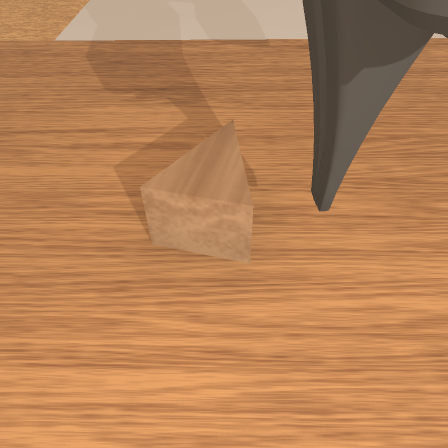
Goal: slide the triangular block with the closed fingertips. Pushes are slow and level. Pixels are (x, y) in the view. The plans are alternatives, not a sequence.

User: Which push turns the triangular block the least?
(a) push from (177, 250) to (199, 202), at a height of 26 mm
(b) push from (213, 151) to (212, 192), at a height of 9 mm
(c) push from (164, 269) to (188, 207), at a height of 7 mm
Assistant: (a)

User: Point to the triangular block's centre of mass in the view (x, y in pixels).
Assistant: (211, 196)

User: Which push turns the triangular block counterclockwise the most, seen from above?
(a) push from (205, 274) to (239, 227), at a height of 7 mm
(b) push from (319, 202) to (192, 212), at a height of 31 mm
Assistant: (a)
